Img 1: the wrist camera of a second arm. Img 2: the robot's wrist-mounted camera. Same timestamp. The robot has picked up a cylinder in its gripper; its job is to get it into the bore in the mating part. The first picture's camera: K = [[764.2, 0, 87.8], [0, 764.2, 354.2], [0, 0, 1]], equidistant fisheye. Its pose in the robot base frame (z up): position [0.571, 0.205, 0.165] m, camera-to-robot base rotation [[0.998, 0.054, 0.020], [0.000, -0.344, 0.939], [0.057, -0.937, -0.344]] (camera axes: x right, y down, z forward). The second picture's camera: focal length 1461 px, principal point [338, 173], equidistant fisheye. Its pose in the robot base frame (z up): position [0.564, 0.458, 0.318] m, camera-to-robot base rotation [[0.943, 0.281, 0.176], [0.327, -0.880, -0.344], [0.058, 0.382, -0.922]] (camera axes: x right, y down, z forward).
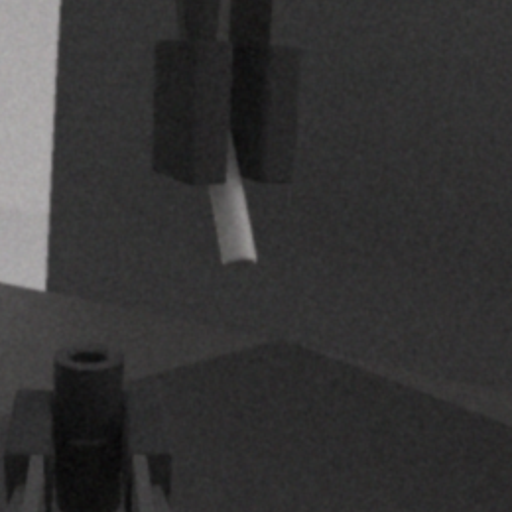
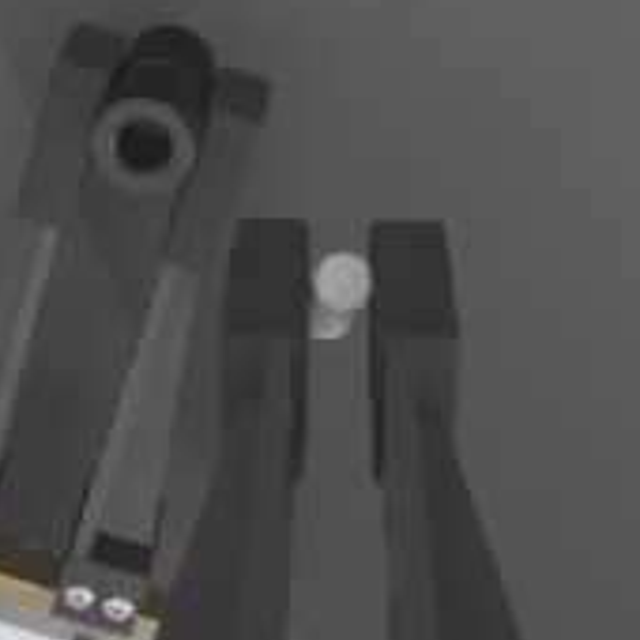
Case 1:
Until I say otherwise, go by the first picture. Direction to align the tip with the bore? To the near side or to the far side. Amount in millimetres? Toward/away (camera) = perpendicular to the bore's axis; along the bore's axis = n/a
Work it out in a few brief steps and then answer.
The first picture: tip at [240, 264], bore at [88, 355]
The second picture: tip at [325, 314], bore at [141, 148]
Let g be the gap along the axis, d the offset away from the first picture's camera, and s the offset to the right in the first picture
s ≈ 33.7 mm
In the first picture it looks 19.7 mm out along the axis: 0.93 g + 0.36 d - 0.04 s = 19.7
In the second picture it looks 14.4 mm out along the axis: 0.39 g - 0.92 d + 0.07 s = 14.4
Solving: g = 23.8 mm, d = -3.0 mm
=> Far side, 3.0 mm
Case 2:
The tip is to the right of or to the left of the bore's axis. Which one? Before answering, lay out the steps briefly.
Tip at [240, 264], bore at [88, 355]
Gap along the axis ≈ 23.7 mm
Pushed straight in, it lands at [233, 365]
Its miss has a component of 145.9 px right
Scale that way ≈ 4.33 px/mm
Offset = 145.9 / 4.33 = 33.7 mm
=> Right
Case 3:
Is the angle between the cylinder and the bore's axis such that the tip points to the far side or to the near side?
Near side
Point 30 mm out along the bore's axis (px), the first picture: [88, 228]
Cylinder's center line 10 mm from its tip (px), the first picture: [232, 222]
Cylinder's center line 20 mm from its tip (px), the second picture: [334, 298]
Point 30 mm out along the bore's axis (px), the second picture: [114, 226]
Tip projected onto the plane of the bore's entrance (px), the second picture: [327, 246]
